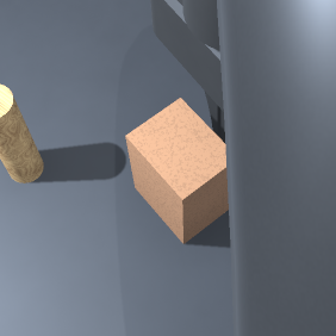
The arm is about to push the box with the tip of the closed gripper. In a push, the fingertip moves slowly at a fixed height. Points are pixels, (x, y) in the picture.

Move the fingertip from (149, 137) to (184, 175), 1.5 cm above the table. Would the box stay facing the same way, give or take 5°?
No.
